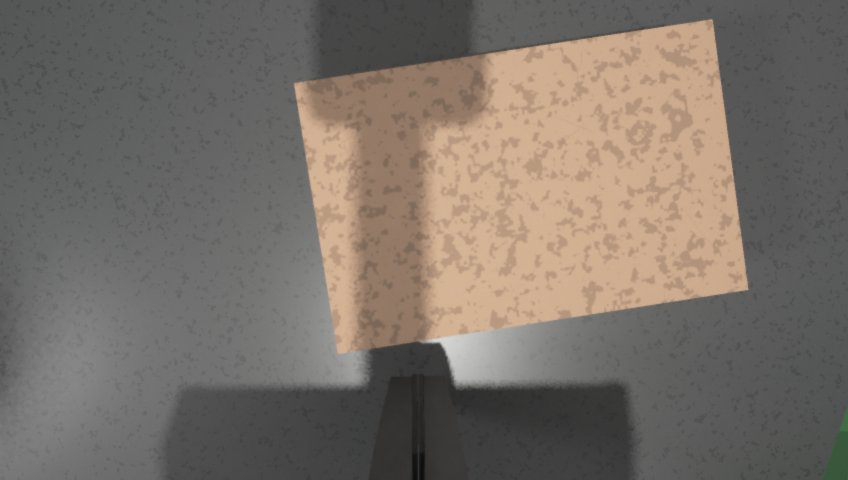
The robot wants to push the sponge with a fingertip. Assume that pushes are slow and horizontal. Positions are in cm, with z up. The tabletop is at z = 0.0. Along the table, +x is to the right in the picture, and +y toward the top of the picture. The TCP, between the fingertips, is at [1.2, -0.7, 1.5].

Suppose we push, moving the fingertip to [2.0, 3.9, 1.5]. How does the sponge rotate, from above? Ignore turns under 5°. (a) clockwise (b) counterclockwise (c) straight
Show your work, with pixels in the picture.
The push goes from [418, 399] to [449, 222].
In the picture, it goes mostly up.
The center of mass is at [513, 190].
The push's line passes left of the center of mass.
Pushing up, left of the center of mass, turns it clockwise.
Answer: a
